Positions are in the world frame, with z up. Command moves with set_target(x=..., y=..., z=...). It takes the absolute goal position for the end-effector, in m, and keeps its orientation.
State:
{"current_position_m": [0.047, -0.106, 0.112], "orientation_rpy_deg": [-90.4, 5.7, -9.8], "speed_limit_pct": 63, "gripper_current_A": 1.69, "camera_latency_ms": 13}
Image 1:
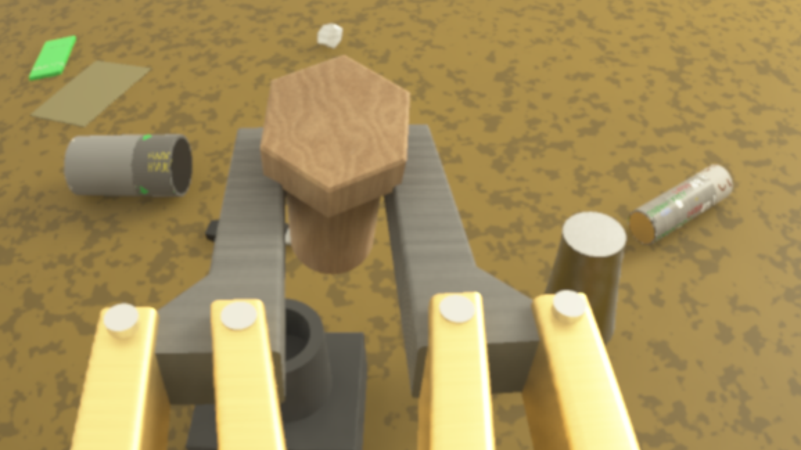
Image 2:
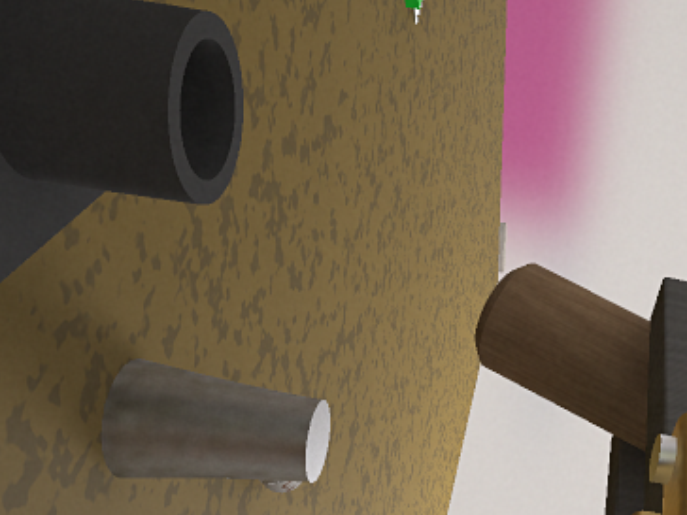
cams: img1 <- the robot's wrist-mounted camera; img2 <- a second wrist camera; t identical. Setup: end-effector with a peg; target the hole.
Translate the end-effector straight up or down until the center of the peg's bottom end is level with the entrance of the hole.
set_target(x=0.047, y=-0.106, z=0.069)
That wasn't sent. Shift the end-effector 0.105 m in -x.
set_target(x=-0.058, y=-0.106, z=0.112)
